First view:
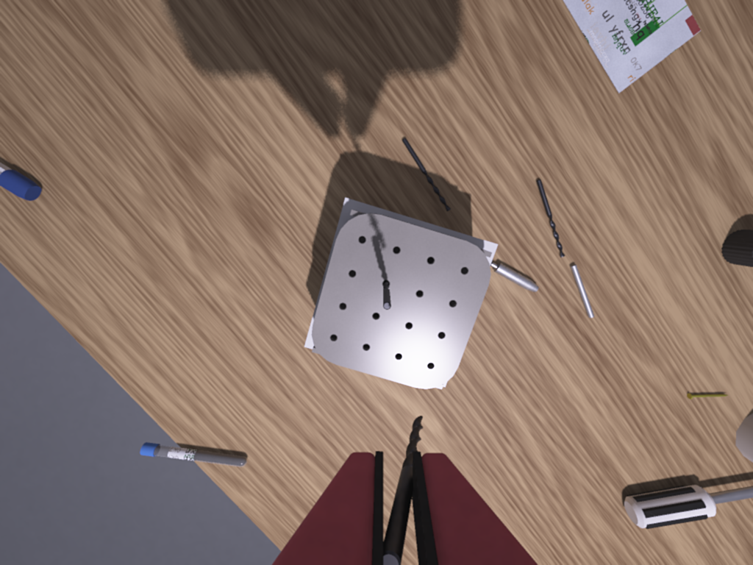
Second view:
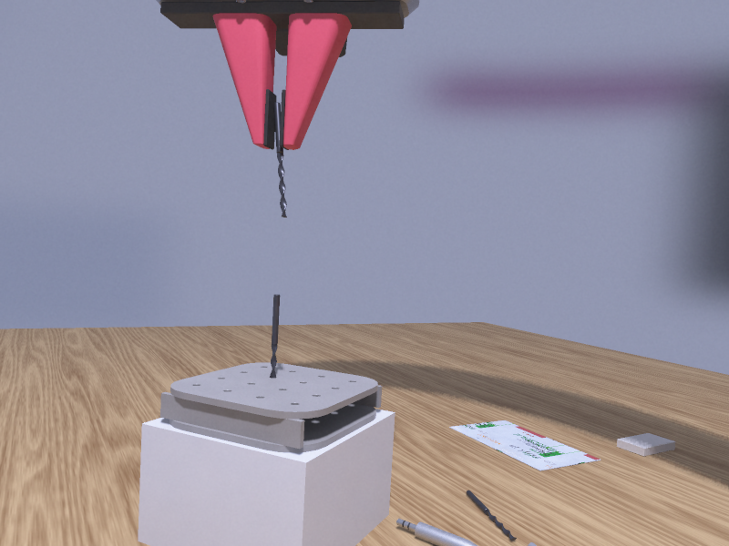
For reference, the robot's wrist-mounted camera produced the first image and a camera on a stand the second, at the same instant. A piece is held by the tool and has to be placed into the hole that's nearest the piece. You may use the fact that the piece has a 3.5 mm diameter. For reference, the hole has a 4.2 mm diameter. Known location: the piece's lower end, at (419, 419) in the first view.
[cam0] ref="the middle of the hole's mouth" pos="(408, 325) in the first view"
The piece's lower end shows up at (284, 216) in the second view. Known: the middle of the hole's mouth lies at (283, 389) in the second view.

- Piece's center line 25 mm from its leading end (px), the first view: (411, 454)
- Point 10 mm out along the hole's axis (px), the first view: (410, 331)
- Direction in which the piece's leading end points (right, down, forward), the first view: [0.19, 0.03, 0.98]
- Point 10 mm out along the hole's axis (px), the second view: (283, 370)
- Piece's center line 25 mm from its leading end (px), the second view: (281, 170)
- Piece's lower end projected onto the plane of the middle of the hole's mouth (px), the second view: (275, 389)
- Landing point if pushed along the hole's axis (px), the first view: (403, 329)
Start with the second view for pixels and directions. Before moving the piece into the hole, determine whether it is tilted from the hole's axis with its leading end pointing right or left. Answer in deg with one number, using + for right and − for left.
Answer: 6
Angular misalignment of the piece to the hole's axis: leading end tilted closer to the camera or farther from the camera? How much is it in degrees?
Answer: 15° closer
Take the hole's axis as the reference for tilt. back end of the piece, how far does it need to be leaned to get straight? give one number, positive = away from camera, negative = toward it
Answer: -15°
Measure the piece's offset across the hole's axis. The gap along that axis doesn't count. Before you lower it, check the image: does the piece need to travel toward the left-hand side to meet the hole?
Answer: No
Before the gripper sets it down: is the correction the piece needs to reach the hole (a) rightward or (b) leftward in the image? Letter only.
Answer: a
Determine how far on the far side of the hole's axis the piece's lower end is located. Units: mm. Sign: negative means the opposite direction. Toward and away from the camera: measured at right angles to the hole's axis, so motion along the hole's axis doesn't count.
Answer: -2
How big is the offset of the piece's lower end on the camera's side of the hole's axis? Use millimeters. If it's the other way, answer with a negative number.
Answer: 2
